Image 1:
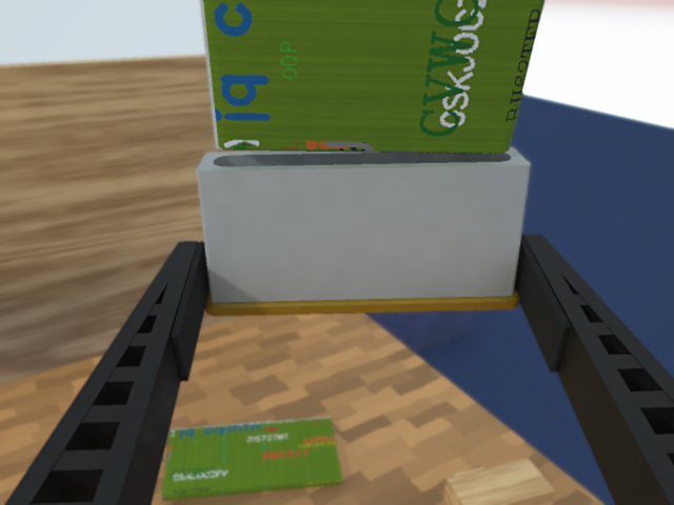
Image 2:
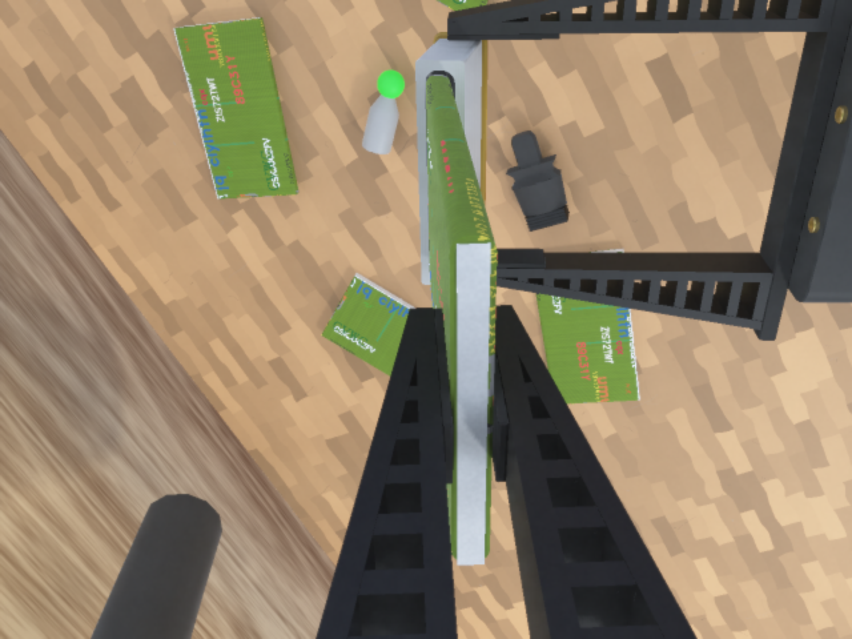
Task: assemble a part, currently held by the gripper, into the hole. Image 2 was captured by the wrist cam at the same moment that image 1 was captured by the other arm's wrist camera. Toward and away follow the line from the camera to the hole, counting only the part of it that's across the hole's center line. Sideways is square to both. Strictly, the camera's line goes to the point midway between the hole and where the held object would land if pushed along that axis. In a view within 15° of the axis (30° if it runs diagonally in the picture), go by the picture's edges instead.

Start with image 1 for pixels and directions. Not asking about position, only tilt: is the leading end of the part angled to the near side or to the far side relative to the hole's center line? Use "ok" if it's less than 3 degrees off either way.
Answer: Far side
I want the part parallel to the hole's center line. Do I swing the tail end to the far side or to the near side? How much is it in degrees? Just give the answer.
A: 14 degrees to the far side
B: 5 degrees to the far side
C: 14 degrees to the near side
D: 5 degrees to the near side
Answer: A
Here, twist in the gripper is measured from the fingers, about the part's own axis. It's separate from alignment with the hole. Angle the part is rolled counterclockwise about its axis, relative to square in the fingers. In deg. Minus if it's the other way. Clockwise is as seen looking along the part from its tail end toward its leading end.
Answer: 0
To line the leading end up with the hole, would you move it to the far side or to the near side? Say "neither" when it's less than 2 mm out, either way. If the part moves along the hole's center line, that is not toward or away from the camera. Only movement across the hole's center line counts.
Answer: neither
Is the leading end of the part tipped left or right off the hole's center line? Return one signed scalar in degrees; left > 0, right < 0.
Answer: 3
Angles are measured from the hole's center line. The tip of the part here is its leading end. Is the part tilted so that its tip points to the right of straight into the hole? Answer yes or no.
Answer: no
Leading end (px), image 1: [363, 145]
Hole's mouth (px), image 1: [362, 158]
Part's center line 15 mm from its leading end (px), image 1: [368, 79]
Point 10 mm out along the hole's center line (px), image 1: [362, 112]
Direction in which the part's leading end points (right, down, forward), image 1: [-0.03, 0.77, 0.64]
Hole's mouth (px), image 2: [441, 181]
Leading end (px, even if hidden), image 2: [439, 184]
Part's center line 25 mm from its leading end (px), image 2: [443, 214]
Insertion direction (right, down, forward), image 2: [0.21, -0.50, 0.84]
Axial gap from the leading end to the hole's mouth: 0.0029 m
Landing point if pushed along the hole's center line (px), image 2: [441, 180]
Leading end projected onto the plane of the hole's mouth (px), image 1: [363, 158]
